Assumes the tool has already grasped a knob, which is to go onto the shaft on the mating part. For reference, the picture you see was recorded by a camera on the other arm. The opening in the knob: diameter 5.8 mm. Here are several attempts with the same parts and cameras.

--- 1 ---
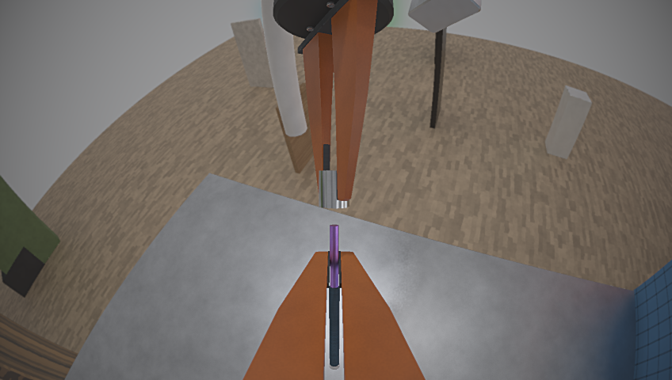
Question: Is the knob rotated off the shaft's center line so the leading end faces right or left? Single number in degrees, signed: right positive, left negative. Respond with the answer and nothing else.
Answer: 0

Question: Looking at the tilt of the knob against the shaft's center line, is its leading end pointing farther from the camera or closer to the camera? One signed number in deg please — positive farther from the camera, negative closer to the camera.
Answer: 0

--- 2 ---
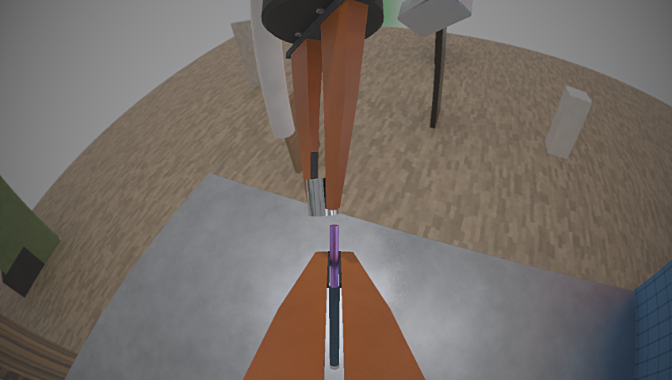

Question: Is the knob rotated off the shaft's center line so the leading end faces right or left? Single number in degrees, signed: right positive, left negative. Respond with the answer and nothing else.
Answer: +4

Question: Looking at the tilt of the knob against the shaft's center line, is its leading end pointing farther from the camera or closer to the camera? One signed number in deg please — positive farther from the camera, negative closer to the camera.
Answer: -4

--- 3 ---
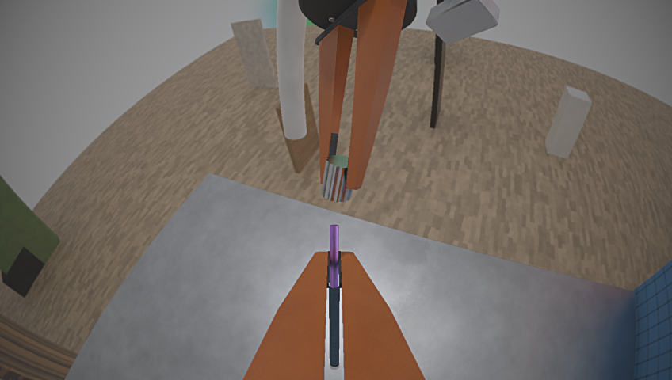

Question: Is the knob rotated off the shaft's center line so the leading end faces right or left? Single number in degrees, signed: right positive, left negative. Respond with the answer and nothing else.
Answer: -9

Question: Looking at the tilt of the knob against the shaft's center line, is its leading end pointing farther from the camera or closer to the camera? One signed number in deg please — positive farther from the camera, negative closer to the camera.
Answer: +24

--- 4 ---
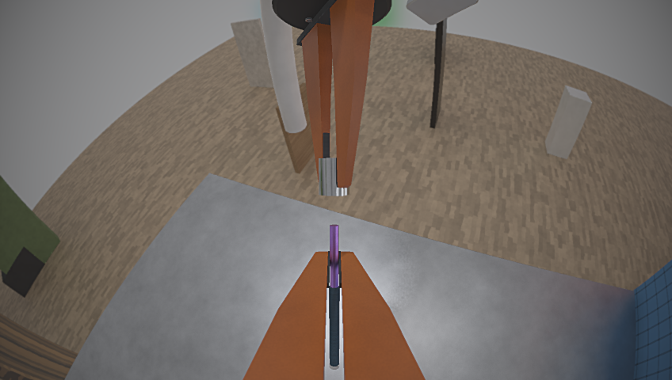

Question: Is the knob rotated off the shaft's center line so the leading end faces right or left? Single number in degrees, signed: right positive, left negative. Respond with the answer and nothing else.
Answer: 0

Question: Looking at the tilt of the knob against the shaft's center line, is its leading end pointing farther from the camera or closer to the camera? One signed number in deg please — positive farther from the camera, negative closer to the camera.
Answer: 0

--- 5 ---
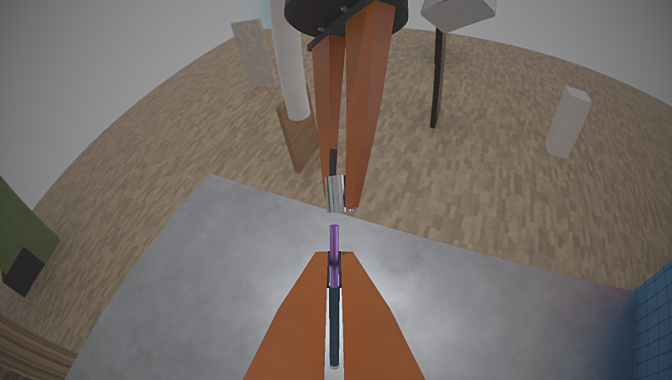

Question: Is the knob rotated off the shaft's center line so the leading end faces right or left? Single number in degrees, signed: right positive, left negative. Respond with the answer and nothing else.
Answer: +5

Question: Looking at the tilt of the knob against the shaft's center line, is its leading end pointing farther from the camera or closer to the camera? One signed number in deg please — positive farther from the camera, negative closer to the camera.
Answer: -9

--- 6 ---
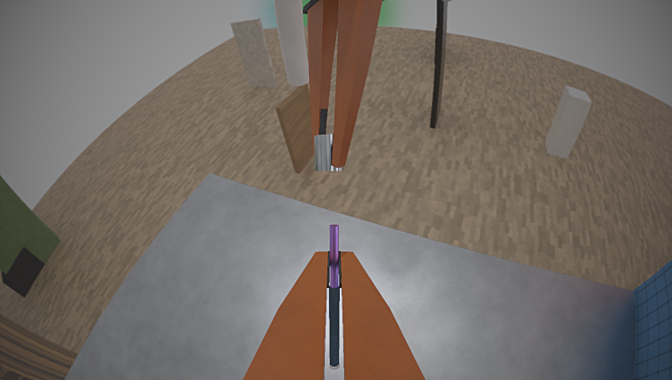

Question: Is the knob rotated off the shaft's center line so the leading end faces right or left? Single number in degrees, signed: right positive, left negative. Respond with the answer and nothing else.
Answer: +1

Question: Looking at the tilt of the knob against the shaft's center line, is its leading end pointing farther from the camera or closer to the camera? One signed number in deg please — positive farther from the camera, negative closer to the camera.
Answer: 0

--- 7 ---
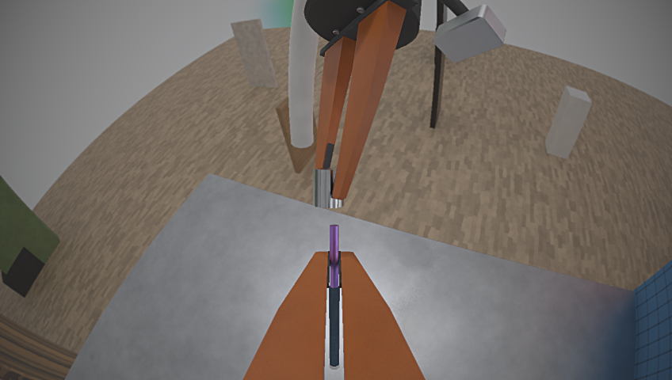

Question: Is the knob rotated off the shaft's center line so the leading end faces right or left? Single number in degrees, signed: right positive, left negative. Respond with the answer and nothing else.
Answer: -1

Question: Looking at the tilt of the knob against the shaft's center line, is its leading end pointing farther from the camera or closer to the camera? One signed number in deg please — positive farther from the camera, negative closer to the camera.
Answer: +4
